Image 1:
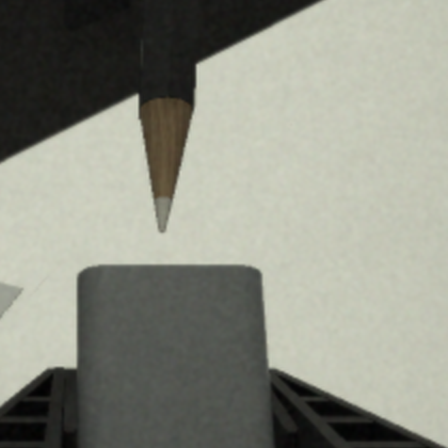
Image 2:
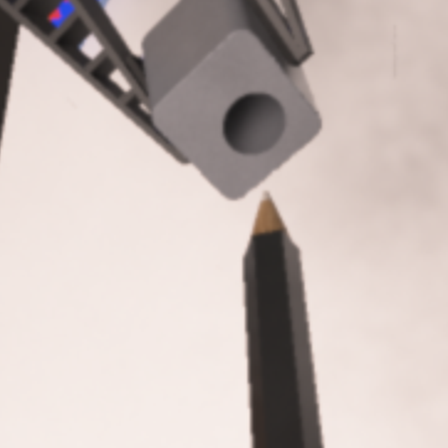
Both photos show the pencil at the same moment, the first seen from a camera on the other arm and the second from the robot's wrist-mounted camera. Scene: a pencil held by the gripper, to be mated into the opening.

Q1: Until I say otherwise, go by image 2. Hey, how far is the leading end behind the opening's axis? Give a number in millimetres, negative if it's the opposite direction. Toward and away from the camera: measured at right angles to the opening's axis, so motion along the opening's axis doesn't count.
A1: +5
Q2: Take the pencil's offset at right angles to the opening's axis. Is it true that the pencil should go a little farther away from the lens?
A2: No
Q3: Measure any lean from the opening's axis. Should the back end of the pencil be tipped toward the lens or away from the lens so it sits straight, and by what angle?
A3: Away from the lens, 4°
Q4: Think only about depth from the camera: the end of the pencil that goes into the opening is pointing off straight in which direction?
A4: Away from the camera
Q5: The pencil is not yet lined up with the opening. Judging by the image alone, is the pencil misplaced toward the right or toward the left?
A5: Toward the left
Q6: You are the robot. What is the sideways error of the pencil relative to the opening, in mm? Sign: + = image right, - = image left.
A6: -1 mm
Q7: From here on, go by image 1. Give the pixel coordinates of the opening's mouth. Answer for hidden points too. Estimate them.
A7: [146, 311]
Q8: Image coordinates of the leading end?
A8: [162, 231]
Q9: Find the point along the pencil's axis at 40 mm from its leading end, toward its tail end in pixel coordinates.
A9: [169, 3]
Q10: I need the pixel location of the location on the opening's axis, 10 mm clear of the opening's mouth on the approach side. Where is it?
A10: [144, 249]
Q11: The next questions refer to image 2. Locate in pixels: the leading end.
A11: [265, 192]
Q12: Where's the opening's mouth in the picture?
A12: [254, 124]
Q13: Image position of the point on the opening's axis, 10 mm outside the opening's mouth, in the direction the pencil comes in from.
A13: [261, 152]
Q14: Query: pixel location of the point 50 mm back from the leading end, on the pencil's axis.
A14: [280, 364]
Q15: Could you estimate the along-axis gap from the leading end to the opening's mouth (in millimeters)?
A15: 15 mm
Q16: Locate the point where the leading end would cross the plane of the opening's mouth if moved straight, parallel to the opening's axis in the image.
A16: [254, 149]
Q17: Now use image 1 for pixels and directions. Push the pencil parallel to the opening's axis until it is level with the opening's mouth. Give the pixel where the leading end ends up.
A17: [165, 321]
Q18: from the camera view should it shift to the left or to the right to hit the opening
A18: to the left
